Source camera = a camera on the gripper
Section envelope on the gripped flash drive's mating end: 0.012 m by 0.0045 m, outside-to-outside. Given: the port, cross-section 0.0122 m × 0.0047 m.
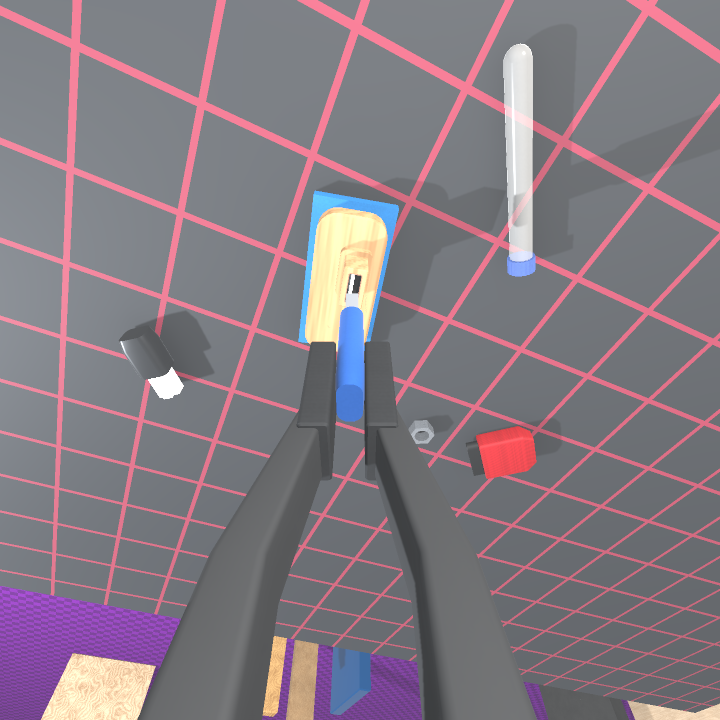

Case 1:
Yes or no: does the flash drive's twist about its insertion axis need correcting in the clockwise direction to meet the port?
Yes
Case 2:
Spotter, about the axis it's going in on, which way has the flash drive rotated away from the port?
Counterclockwise
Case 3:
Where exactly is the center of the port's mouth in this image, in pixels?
(353, 289)
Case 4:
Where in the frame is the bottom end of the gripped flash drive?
(352, 308)
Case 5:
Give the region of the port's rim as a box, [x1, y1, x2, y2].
[345, 273, 361, 303]
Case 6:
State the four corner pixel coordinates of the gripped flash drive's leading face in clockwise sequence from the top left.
(346, 293), (358, 293), (358, 322), (346, 322)
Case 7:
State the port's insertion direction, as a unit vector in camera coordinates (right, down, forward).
[0.00, -0.58, 0.81]
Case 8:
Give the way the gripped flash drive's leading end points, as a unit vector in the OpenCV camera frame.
[0.00, -0.58, 0.82]
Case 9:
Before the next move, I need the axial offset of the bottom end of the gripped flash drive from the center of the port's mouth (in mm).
13 mm
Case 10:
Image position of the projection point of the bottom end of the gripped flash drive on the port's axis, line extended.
(352, 305)
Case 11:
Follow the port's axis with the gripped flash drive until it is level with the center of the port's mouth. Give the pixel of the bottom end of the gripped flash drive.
(352, 291)
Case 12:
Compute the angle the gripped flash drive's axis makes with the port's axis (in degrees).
0°
